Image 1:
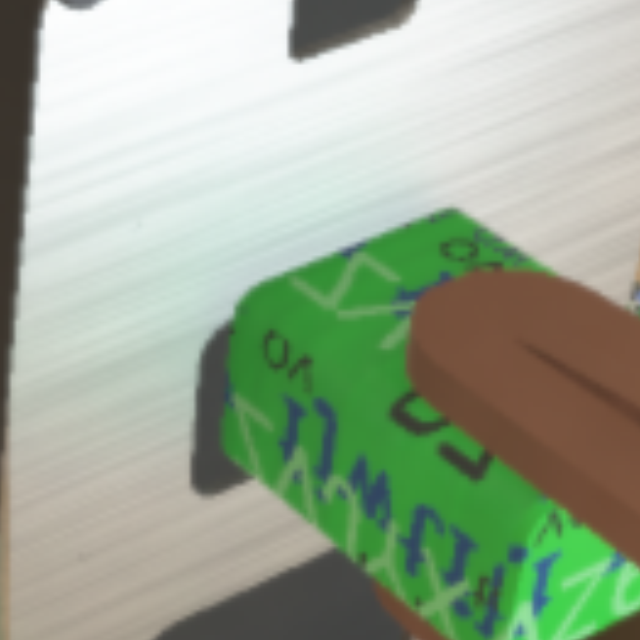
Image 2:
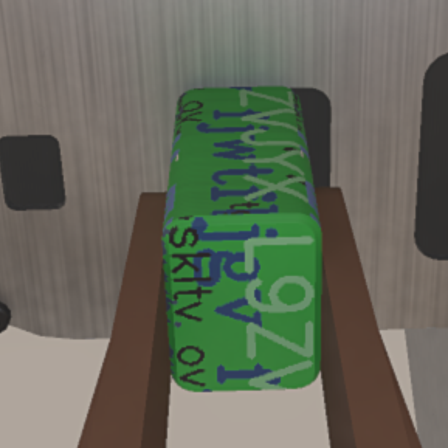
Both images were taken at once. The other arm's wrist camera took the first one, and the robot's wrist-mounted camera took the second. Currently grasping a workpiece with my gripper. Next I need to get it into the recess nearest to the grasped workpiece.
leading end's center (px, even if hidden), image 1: (338, 329)
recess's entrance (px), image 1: (313, 371)
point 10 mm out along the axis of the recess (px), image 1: (397, 436)
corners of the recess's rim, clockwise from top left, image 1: (200, 331), (441, 233), (414, 407), (187, 508)
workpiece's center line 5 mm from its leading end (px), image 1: (380, 360)
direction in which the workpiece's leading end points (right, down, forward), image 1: [-0.56, -0.57, 0.60]
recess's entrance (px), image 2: (268, 166)
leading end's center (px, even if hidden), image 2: (239, 160)
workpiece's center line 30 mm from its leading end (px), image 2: (243, 303)
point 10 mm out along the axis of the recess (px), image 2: (272, 206)
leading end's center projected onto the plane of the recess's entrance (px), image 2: (239, 158)
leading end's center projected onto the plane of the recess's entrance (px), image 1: (332, 324)
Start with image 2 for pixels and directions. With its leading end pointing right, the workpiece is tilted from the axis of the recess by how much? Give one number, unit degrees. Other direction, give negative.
0.0
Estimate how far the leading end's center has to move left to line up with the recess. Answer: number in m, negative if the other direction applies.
-0.004
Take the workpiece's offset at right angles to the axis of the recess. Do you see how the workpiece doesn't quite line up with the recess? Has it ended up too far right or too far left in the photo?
It's ended up too far left.
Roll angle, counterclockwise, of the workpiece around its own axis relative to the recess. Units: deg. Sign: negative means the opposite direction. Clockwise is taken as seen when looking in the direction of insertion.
0.0
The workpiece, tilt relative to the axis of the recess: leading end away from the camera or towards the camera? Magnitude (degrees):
0.0°
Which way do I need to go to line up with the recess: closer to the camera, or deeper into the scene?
Deeper into the scene.
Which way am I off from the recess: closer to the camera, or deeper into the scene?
Closer to the camera.
